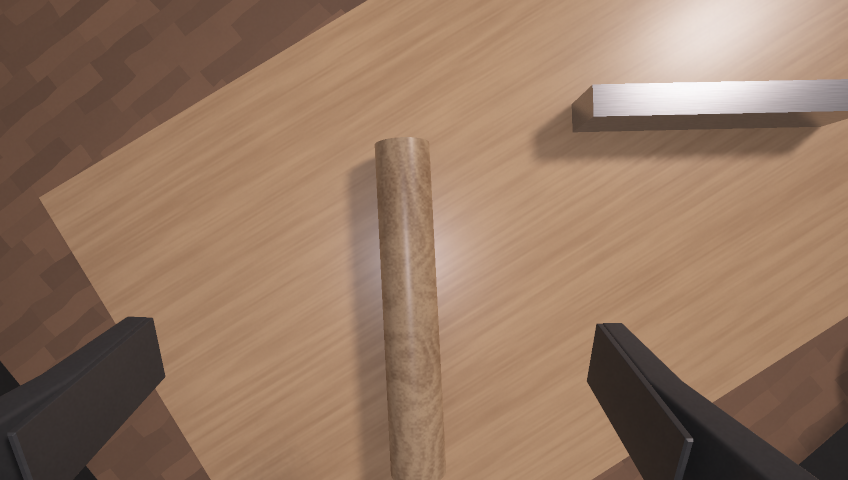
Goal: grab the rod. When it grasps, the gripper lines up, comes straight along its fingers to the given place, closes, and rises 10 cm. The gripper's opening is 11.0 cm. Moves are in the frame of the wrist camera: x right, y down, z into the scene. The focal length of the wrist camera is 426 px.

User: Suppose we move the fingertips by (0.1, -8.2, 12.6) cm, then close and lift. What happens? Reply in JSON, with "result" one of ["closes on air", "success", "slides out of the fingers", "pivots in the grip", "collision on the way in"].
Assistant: {"result": "success"}
